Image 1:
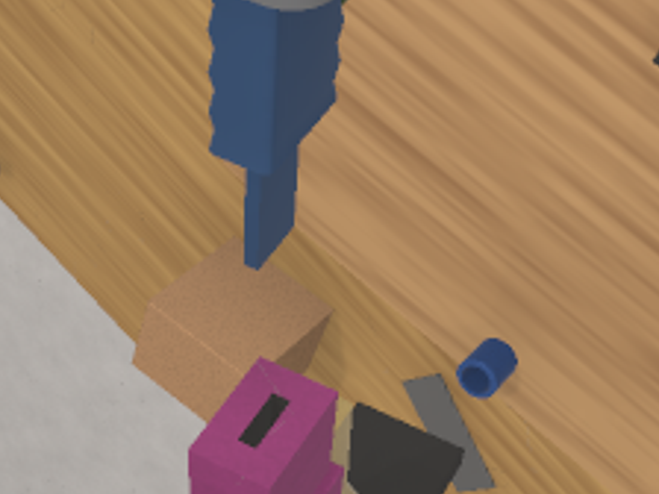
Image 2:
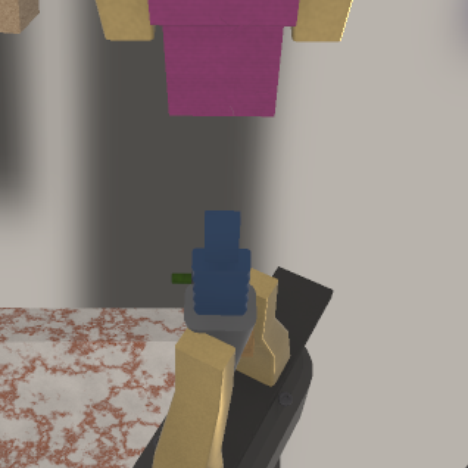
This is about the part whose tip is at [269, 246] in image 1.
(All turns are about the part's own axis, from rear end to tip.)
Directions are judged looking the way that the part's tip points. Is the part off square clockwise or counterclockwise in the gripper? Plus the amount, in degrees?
clockwise, 28°
